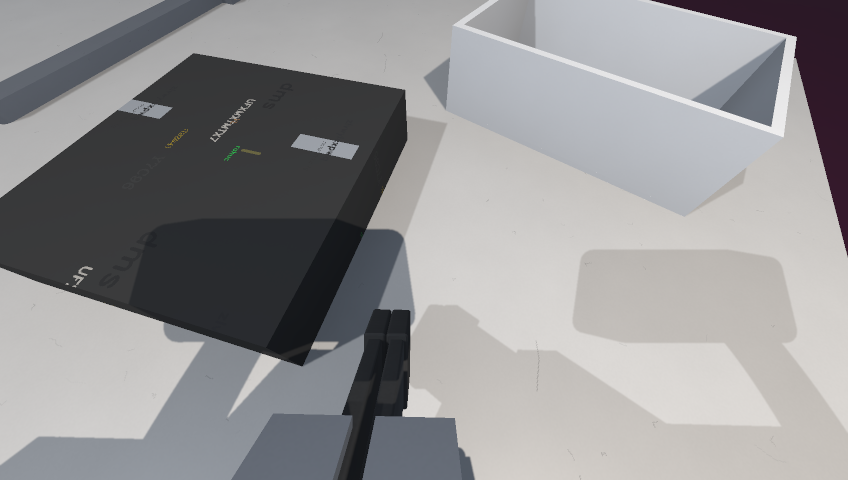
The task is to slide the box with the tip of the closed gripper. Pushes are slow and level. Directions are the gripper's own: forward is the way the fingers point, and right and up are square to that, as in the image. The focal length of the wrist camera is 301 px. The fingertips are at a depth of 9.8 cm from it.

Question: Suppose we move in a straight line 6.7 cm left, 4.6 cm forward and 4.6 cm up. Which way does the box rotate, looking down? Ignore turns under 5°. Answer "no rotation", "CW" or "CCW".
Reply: no rotation

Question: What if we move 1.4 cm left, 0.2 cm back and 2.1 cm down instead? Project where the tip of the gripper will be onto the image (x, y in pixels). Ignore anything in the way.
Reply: (348, 403)
